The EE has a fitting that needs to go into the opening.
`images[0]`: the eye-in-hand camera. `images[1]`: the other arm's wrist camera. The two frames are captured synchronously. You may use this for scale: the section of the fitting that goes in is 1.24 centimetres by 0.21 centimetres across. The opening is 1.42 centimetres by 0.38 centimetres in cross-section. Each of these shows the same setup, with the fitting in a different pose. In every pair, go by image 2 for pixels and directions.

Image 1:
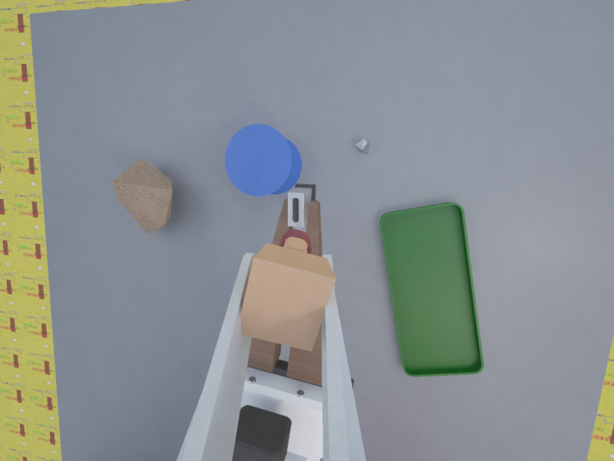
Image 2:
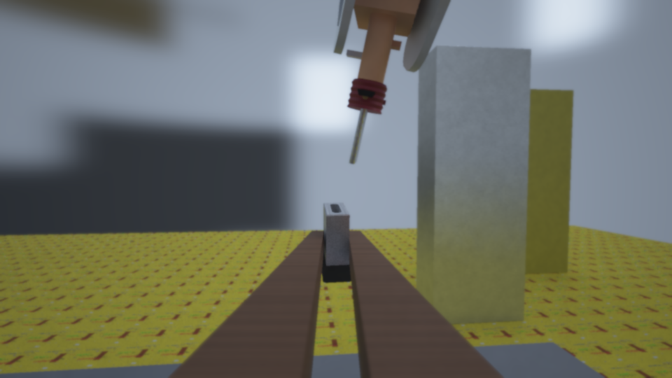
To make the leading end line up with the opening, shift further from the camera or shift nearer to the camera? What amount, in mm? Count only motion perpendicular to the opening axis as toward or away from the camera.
5.9 mm further
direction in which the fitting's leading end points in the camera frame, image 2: [-0.20, 0.96, 0.20]
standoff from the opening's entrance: 19.6 mm

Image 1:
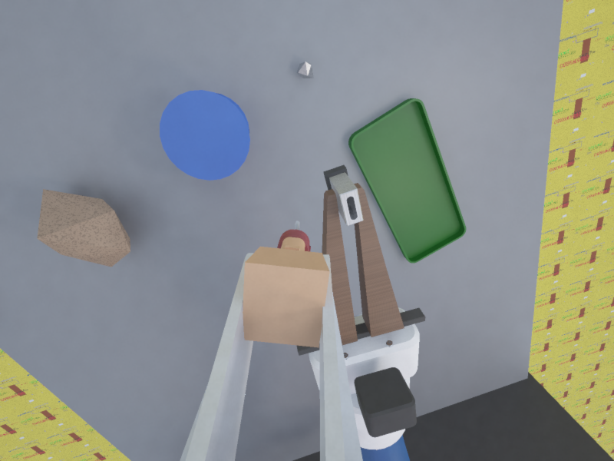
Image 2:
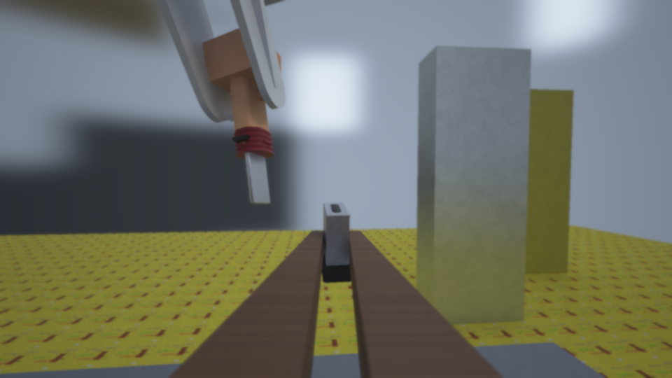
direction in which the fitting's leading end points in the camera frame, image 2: [0.14, 0.98, -0.12]
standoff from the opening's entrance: 3.1 mm

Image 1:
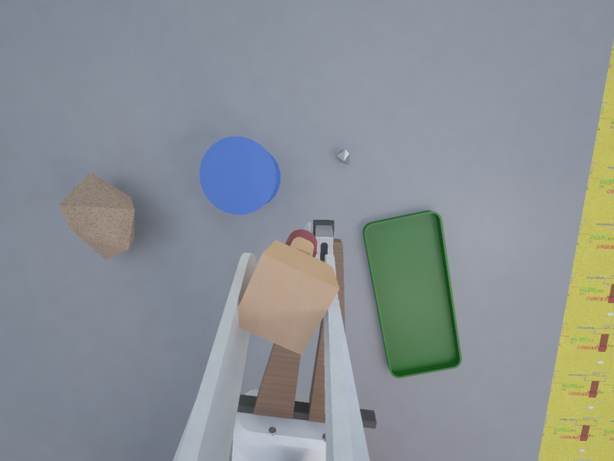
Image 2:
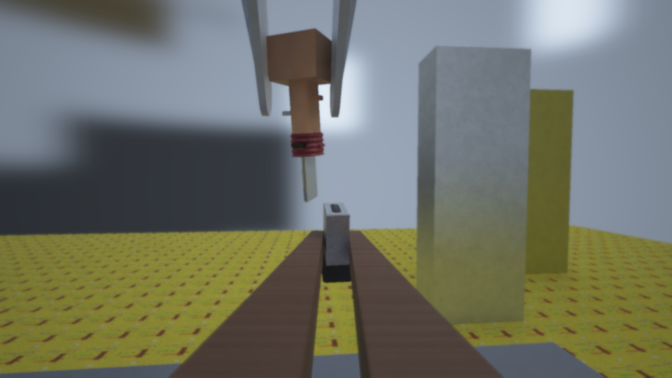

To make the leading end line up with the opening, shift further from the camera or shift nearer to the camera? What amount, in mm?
12.0 mm nearer
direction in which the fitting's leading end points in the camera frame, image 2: [0.04, 0.98, 0.20]
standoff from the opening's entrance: 1.2 mm

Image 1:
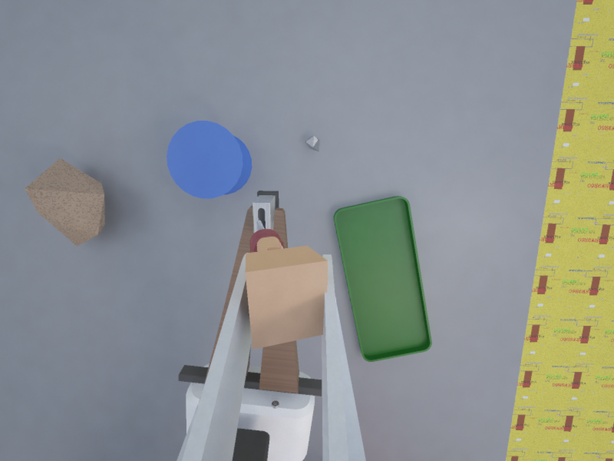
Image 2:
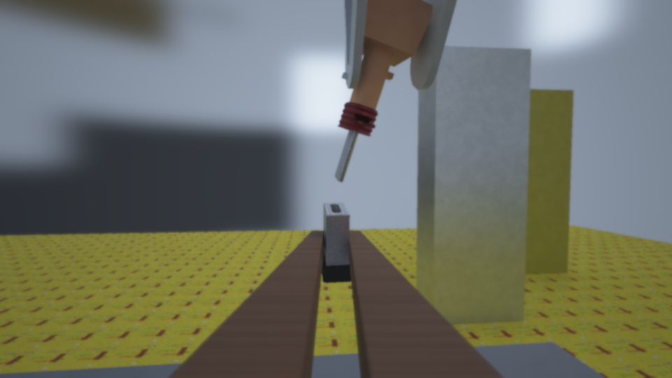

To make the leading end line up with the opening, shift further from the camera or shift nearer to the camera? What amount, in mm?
1.8 mm further
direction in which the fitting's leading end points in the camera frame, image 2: [-0.30, 0.94, 0.17]
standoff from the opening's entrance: 12.4 mm
